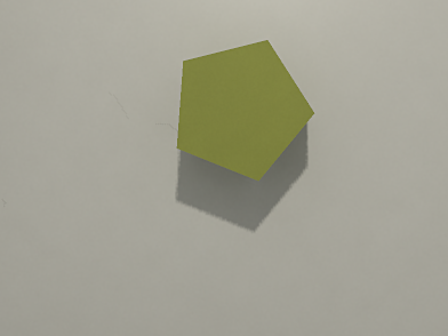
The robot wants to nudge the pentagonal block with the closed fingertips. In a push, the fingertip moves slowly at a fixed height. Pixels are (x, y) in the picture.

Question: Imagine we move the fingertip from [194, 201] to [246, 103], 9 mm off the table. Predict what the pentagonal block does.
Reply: It slides along with almost no turn.
